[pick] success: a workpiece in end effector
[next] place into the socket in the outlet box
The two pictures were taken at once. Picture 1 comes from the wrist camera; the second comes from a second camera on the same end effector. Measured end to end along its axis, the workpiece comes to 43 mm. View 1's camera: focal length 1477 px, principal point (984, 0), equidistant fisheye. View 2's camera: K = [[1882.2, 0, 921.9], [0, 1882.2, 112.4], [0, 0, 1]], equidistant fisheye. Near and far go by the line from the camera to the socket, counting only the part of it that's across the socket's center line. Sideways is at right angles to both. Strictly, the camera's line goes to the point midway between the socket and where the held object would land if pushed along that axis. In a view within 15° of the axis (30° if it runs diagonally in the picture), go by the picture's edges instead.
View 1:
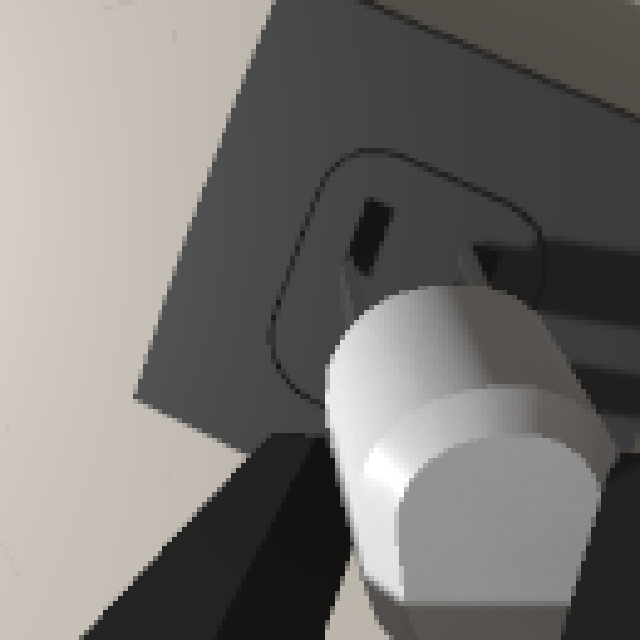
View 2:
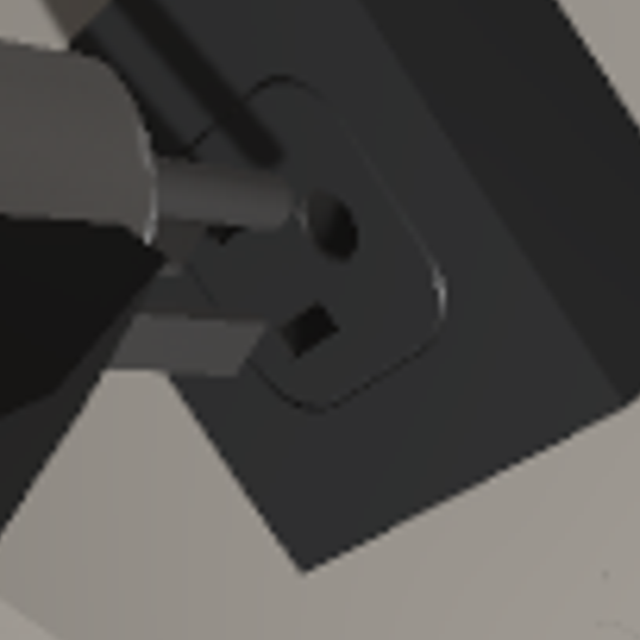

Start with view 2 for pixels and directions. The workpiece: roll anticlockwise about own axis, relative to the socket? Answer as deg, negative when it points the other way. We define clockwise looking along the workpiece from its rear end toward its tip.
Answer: 24
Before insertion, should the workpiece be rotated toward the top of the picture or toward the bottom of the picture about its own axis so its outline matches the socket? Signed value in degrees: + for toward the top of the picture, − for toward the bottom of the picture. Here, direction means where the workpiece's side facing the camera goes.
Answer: -24
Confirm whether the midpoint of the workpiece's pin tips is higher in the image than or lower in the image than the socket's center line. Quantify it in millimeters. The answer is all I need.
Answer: Higher, 2 mm
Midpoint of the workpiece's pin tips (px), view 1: (409, 322)
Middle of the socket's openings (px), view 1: (405, 302)
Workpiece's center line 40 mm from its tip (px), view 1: (493, 532)
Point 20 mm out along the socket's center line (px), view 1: (360, 329)
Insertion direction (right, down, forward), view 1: [-0.16, 0.07, 0.98]
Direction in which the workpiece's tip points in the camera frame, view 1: [-0.50, -0.25, 0.83]
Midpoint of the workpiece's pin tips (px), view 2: (246, 252)
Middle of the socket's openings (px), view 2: (294, 251)
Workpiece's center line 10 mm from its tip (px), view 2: (158, 242)
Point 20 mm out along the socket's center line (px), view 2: (140, 345)
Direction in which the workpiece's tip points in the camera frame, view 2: [0.49, 0.14, 0.86]
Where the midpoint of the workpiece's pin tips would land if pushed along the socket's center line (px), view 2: (286, 229)
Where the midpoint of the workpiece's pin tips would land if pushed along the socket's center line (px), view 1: (420, 315)
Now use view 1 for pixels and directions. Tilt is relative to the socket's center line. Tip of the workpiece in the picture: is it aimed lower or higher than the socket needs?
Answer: higher
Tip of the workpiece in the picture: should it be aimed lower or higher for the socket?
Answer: lower
